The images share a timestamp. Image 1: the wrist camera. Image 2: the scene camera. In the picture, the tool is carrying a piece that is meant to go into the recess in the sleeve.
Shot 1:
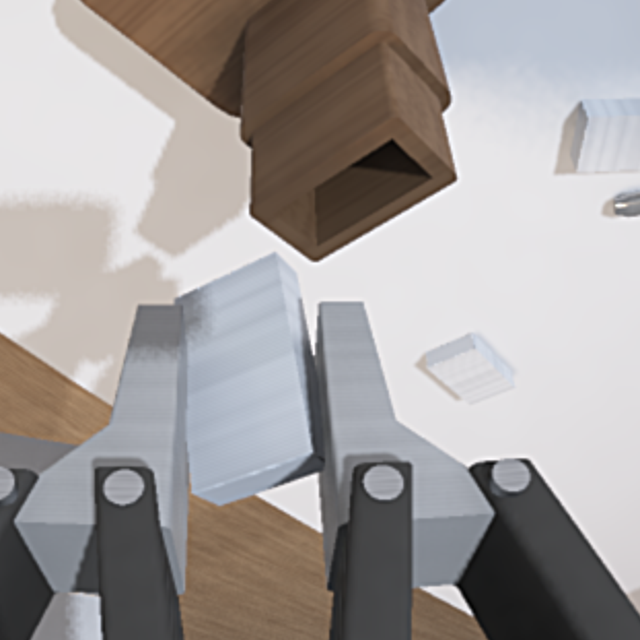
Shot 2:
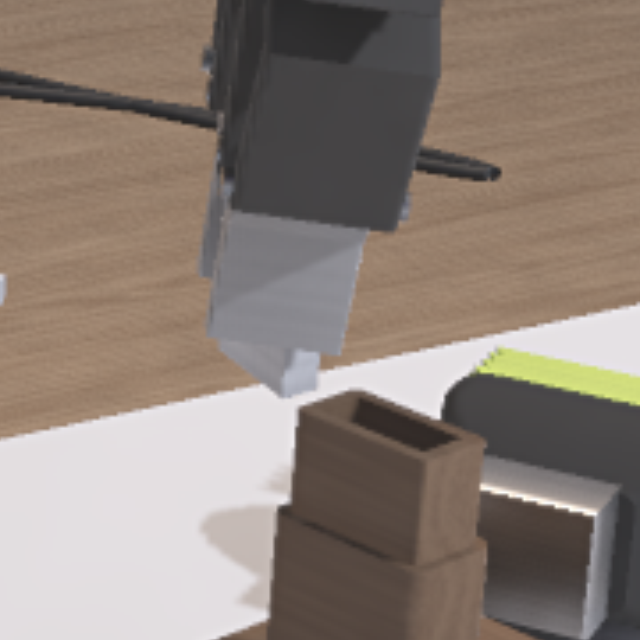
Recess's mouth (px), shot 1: (352, 196)
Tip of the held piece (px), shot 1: (234, 284)
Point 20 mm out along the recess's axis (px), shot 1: (361, 309)
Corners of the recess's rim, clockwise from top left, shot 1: (273, 214), (392, 138), (433, 177), (316, 246)
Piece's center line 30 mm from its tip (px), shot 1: (260, 460)
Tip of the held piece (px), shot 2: (267, 370)
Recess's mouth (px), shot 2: (390, 423)
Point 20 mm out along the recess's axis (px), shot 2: (400, 305)
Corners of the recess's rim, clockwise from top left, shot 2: (319, 409), (359, 396), (462, 438), (423, 452)
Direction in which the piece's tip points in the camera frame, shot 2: [0.01, 0.91, 0.42]
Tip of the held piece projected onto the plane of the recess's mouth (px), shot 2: (267, 378)
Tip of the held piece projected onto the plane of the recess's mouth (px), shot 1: (235, 277)
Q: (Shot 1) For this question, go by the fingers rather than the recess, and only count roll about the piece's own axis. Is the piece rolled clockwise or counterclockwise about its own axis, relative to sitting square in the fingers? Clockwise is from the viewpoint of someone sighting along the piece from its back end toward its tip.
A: Counterclockwise
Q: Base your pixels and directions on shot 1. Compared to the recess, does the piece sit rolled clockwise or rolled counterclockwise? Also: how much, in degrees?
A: Clockwise, 13.4 degrees
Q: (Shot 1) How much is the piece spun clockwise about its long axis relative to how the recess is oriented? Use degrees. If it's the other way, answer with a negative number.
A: 13.4
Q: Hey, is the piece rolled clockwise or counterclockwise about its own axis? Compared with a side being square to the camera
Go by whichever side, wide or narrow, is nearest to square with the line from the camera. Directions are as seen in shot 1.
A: Counterclockwise
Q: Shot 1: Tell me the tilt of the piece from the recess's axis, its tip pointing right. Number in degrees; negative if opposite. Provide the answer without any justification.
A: -8.5
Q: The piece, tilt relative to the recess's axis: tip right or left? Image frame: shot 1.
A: Left
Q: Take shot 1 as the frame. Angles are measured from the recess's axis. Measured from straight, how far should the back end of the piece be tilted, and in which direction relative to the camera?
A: 3.1°, toward the camera
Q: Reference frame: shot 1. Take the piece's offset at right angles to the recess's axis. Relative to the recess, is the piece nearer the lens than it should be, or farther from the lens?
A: Farther
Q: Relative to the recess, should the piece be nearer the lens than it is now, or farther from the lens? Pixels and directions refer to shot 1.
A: Nearer
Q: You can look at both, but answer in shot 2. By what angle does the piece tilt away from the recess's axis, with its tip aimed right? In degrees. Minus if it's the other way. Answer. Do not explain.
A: 1.7
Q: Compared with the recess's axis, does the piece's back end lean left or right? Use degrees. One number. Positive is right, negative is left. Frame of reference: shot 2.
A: -1.7
